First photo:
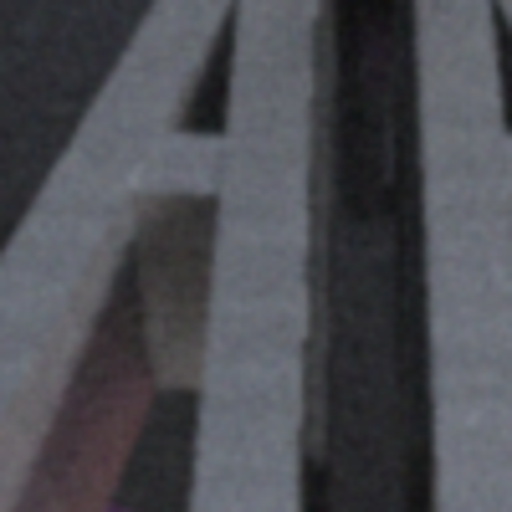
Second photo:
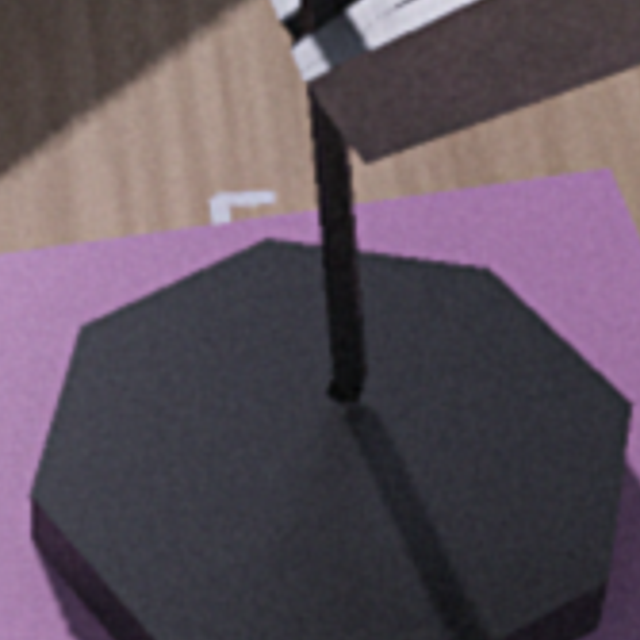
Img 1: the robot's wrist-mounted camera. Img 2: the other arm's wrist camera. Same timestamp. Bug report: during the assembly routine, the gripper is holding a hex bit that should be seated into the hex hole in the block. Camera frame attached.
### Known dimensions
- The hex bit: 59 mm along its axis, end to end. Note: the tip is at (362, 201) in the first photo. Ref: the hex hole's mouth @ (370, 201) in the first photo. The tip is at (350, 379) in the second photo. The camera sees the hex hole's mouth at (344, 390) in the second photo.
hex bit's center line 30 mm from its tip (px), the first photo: (363, 28)
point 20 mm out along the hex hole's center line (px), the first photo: (342, 129)
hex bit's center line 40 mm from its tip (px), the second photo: (321, 33)
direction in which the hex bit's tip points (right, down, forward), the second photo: [0.14, 0.65, 0.75]
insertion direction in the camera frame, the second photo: [0.03, 0.60, 0.80]
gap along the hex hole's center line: 1.8 mm
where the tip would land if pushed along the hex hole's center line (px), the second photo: (349, 392)
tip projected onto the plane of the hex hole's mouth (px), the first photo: (364, 206)
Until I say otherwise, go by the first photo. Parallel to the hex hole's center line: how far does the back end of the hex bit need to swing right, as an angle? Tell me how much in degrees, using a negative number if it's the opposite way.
-5
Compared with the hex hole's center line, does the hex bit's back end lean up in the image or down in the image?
up
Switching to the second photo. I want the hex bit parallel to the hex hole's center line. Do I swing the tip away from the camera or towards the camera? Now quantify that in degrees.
away, 3 degrees
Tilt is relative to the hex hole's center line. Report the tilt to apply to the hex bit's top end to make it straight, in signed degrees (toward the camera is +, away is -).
+3°
